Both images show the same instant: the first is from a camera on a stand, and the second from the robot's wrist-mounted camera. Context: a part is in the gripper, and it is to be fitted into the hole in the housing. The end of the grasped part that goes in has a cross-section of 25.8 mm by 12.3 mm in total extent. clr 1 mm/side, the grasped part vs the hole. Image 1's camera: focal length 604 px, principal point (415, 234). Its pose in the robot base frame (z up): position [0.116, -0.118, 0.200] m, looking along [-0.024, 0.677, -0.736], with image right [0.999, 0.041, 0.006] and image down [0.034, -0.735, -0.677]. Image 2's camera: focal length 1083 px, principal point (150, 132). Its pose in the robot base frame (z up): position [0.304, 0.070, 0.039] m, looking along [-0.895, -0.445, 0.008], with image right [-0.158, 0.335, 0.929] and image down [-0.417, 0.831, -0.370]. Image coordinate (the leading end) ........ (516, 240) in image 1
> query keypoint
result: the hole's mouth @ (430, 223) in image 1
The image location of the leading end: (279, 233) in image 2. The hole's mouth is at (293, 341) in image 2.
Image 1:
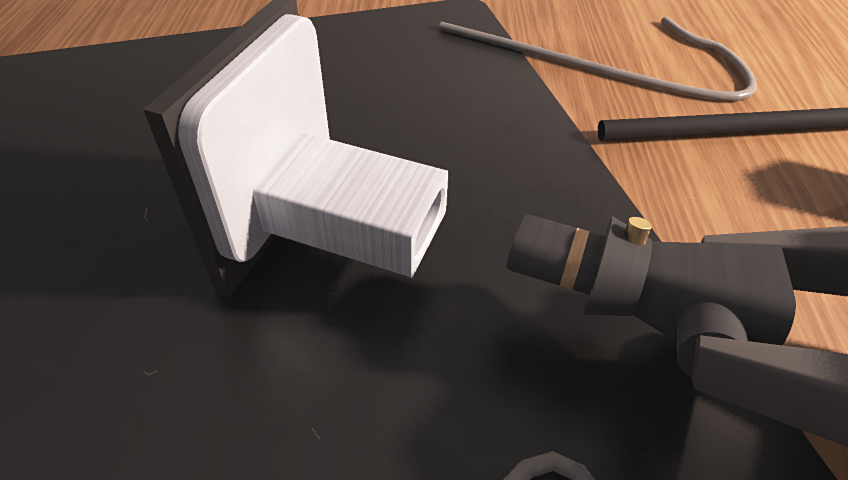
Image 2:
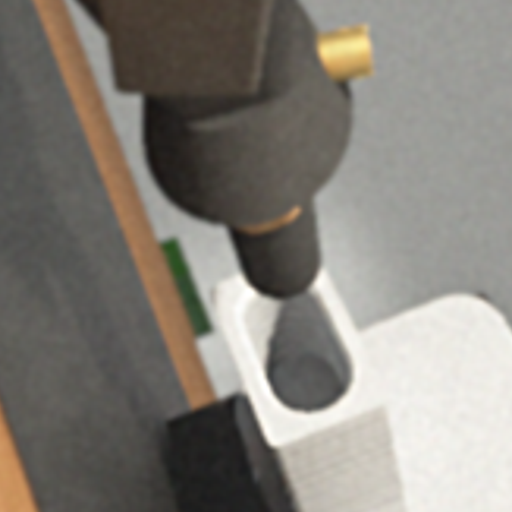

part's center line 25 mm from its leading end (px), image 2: (247, 123)
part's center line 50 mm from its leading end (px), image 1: (674, 286)
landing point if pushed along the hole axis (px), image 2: (309, 337)

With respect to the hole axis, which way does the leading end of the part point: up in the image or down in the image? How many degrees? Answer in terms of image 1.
0 degrees
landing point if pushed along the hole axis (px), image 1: (430, 216)
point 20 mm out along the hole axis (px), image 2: (272, 274)

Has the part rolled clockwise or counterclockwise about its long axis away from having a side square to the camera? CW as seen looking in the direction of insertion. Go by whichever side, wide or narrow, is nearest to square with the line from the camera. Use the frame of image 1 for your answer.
counterclockwise

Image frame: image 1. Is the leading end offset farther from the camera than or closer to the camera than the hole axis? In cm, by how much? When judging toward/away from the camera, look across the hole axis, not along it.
closer, 0.17 cm

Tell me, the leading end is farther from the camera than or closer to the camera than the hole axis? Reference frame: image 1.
closer
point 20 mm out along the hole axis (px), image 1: (486, 239)

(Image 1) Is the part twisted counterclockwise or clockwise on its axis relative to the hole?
clockwise
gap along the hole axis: 2.98 cm

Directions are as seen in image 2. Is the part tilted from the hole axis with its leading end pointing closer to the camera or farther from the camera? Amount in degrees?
0 degrees
